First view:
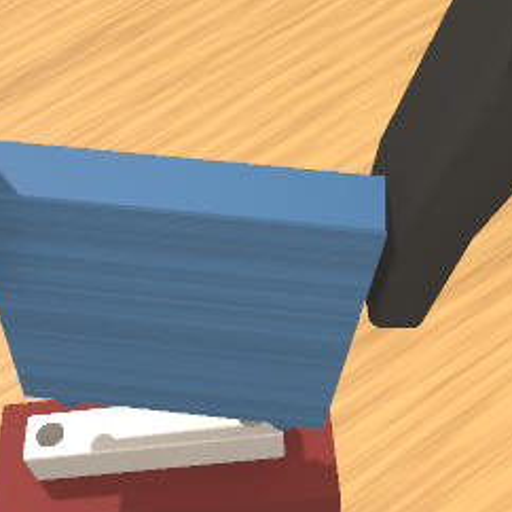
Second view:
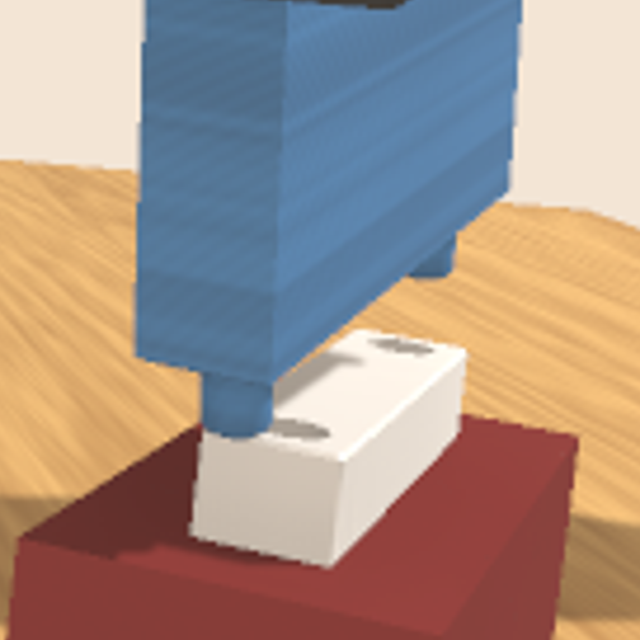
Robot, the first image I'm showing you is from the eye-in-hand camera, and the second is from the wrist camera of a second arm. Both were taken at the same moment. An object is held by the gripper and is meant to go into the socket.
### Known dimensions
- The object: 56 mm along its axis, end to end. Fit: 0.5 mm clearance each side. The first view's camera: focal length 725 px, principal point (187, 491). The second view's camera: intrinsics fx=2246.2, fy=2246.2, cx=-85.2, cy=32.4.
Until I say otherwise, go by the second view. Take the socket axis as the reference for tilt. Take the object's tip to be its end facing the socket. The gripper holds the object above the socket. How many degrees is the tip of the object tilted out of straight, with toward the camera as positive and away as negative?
-10°

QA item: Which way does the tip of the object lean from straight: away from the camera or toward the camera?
The tip leans 10° away from the camera.

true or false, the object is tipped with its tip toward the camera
false

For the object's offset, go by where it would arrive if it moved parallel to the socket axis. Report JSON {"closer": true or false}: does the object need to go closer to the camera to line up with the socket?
{"closer": false}

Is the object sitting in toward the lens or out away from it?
in

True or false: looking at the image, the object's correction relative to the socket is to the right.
True

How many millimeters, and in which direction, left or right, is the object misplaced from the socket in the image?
1.5 mm, left

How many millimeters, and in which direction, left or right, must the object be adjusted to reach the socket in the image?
1.5 mm, right

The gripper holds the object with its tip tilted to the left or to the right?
The tip is tilted to the right.

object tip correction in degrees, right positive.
-4

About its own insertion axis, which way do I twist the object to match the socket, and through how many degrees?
Counterclockwise, through 7 degrees.

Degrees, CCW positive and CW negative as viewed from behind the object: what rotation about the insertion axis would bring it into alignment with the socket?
7°

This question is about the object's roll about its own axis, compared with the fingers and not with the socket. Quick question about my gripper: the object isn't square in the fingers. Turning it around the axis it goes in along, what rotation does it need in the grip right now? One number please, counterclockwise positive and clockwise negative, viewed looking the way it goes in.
7°

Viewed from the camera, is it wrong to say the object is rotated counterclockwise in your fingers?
Yes
